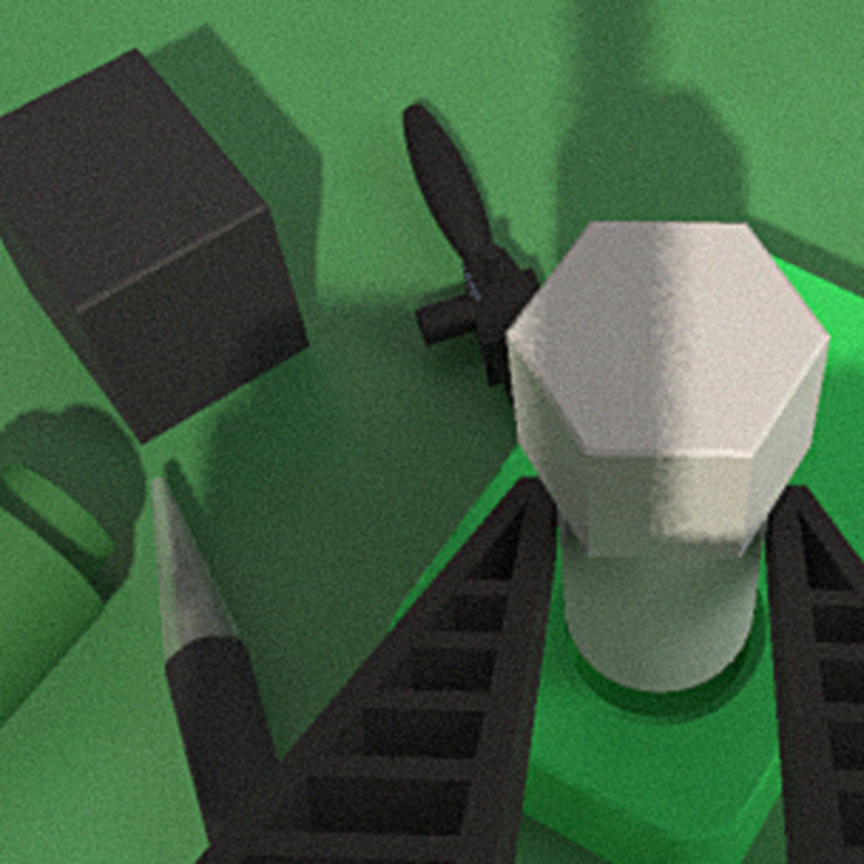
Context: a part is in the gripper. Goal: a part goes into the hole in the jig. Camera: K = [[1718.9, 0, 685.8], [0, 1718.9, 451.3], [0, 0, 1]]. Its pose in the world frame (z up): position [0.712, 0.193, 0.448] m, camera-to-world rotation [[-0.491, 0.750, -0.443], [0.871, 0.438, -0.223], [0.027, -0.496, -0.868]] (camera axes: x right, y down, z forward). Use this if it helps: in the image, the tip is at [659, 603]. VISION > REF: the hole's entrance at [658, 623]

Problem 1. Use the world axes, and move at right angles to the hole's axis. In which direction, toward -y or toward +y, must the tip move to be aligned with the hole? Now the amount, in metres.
0.000 m

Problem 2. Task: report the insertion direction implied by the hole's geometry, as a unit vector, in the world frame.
[0.00, 0.00, -1.00]

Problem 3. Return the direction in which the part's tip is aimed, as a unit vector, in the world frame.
[0.00, 0.00, -1.00]
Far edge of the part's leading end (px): [661, 520]
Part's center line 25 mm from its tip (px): [662, 515]
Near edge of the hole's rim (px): [656, 711]
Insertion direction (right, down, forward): [-0.03, 0.50, 0.87]
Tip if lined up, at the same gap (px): [659, 598]
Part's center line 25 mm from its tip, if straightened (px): [662, 516]
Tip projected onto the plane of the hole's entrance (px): [658, 629]
